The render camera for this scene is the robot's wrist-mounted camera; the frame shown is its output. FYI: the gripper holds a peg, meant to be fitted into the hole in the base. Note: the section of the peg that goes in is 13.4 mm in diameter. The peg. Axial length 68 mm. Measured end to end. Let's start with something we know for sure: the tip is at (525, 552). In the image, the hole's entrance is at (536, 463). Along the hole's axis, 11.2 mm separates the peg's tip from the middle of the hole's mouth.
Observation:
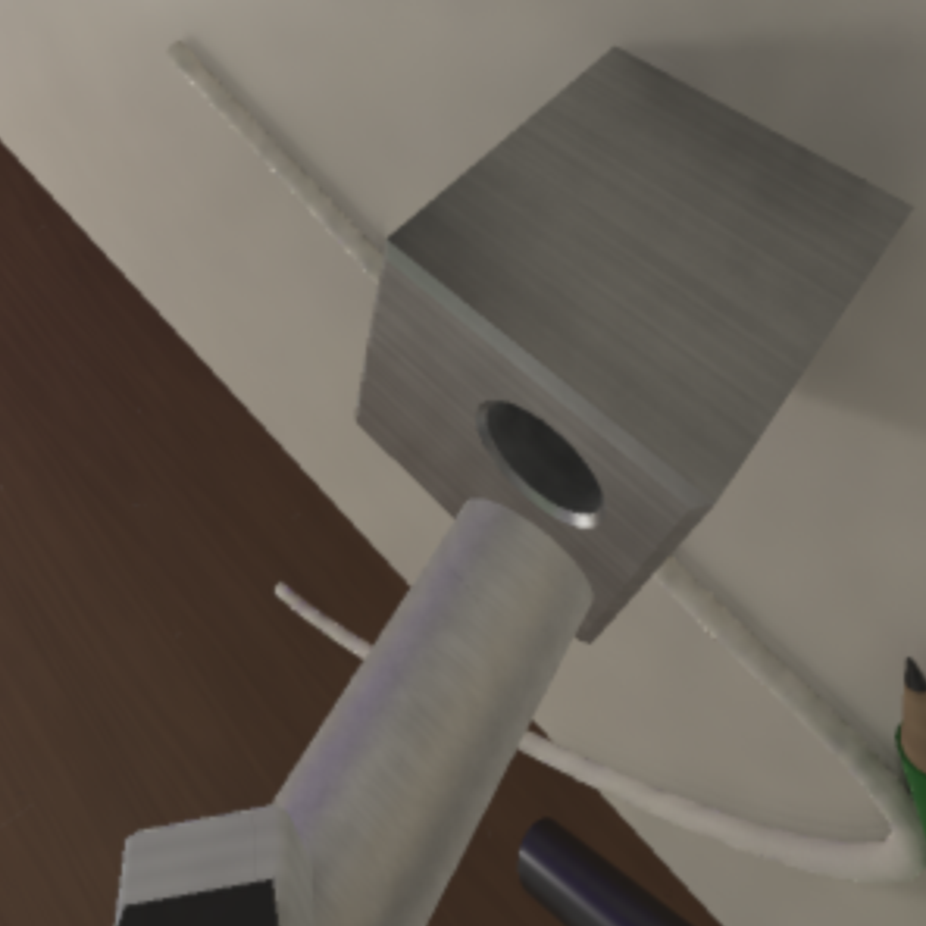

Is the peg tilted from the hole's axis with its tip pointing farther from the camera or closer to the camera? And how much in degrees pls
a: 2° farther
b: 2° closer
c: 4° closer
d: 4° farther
b
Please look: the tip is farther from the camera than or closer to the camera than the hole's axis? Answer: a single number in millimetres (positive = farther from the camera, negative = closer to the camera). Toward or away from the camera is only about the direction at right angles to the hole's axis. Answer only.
-6.1
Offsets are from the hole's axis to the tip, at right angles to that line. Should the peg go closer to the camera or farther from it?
Farther
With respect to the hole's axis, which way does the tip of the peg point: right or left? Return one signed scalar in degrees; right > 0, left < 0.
-7
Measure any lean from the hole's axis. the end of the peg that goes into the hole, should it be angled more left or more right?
right
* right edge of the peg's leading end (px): (589, 605)
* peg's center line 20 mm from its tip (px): (410, 750)
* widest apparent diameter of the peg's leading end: 160 px
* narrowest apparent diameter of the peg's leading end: 52 px
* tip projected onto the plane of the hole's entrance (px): (588, 472)
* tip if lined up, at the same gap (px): (475, 536)
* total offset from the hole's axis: 7.4 mm
